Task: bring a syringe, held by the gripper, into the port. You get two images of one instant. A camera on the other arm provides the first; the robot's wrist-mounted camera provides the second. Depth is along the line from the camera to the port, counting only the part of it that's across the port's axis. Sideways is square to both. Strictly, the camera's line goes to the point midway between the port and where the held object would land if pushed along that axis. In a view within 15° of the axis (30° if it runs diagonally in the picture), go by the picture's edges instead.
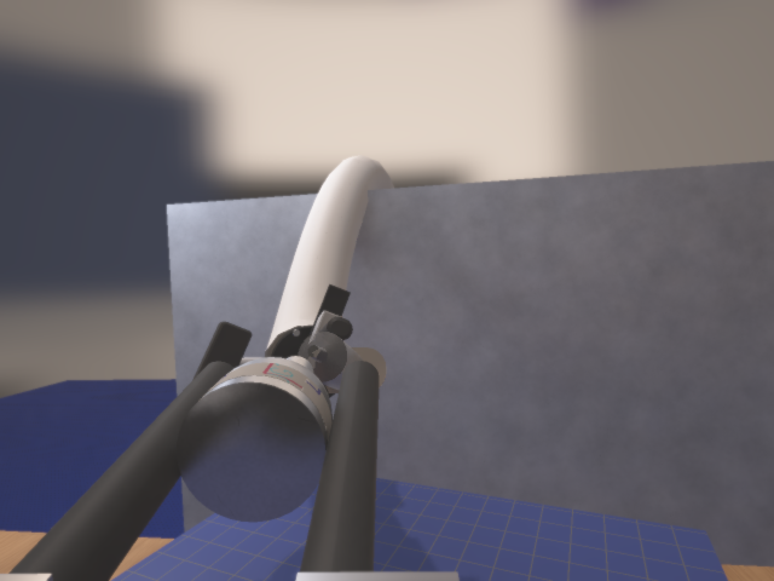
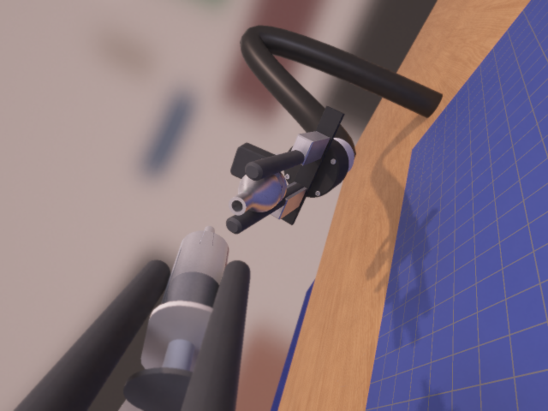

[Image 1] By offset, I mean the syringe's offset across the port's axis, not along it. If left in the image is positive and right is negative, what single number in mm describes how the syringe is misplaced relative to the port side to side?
-1.7 mm
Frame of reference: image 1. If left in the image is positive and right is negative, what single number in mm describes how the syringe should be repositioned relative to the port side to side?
+1.7 mm
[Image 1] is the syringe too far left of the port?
no
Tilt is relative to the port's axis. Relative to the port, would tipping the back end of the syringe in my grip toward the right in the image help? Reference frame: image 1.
No
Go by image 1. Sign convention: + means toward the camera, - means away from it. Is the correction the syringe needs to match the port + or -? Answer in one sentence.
The correction is +.
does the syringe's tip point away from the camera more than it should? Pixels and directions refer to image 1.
no
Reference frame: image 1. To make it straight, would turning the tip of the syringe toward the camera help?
No
